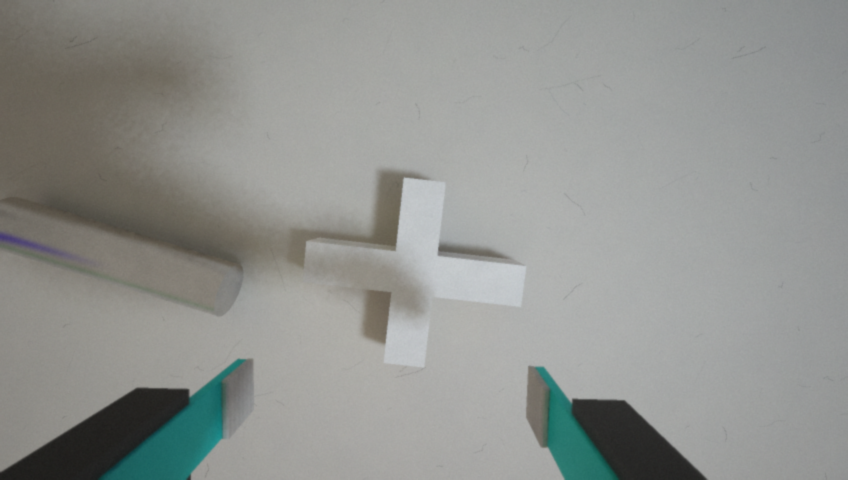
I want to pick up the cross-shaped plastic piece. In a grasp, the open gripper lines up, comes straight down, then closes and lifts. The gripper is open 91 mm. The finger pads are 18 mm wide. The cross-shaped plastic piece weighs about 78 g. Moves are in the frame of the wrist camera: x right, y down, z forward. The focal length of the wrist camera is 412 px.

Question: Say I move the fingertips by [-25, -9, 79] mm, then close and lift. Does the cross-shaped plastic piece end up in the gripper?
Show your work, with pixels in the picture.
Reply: Open fingertips: [268, 314] and [441, 318]
Their height above the table: 8 mm
Way in: clear.
The fingers overlap it by 17 mm from their tips.
Width at the pads: 28 mm
Once gripped, the pads press on it head-on.
Weight: about 78 g
Center of mass: [414, 270], 26 mm horizontally from the middle of where it's gripped
The pads can hold that.
Answer: Yes
